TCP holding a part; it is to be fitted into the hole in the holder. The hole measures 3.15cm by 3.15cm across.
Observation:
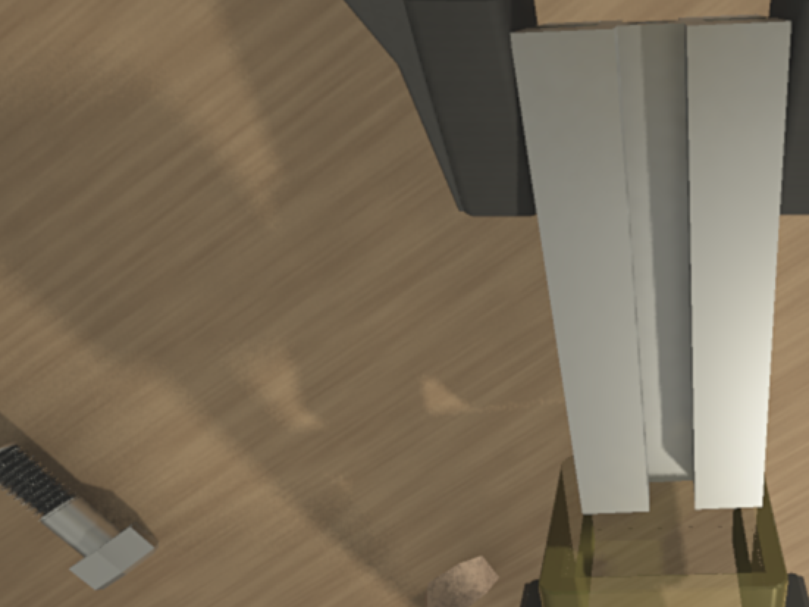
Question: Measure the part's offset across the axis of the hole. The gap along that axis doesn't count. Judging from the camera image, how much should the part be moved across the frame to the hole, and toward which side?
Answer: 1.7 mm toward the left

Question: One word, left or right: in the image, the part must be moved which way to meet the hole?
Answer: left

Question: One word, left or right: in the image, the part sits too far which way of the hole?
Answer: right

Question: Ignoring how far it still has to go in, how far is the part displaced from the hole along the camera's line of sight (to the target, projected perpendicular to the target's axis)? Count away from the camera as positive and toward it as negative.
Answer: +1.3 mm

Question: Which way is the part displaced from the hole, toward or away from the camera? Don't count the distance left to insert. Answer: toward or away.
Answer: away
